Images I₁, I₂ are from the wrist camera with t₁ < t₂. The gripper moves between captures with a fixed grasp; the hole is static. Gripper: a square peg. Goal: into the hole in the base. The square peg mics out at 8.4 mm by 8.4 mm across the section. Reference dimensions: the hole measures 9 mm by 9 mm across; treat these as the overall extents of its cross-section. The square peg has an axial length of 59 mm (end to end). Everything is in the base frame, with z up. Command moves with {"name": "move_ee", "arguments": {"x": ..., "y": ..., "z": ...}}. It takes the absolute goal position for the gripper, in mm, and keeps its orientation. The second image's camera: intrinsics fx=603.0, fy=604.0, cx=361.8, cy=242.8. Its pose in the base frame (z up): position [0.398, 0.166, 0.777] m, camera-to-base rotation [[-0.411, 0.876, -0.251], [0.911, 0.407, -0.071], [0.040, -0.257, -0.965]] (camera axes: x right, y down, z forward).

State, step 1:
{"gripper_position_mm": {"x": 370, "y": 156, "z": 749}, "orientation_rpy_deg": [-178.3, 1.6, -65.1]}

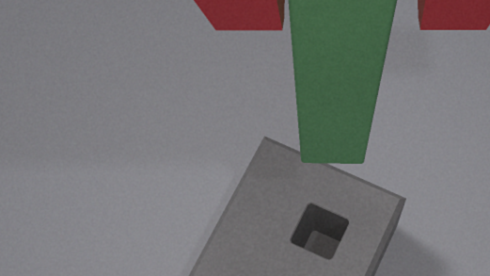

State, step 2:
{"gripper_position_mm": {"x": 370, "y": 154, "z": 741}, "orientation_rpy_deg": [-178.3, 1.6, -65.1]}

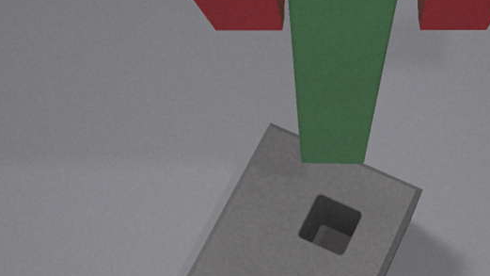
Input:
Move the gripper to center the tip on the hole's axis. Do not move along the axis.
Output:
{"name": "move_ee", "arguments": {"x": 373, "y": 155, "z": 741}}

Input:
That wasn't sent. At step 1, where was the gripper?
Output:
{"x": 370, "y": 156, "z": 749}

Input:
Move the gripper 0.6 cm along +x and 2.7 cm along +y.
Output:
{"name": "move_ee", "arguments": {"x": 376, "y": 181, "z": 741}}
